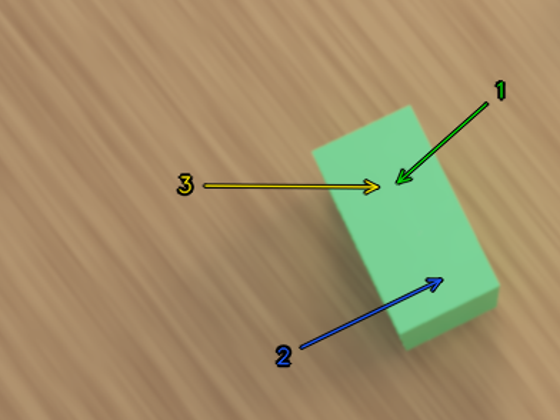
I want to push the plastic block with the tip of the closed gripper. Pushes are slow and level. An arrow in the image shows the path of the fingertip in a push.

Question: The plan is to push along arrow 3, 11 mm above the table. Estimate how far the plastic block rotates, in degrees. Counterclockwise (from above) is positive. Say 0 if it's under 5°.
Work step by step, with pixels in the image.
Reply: The push goes from (205, 185) to (377, 187).
In the image, it goes mostly right.
The center of mass is at (408, 232). Projected to the push's height, it's at (409, 238).
The push's line passes above the center of mass.
Pushing right, above the center of mass, turns it clockwise.
Answer: -36
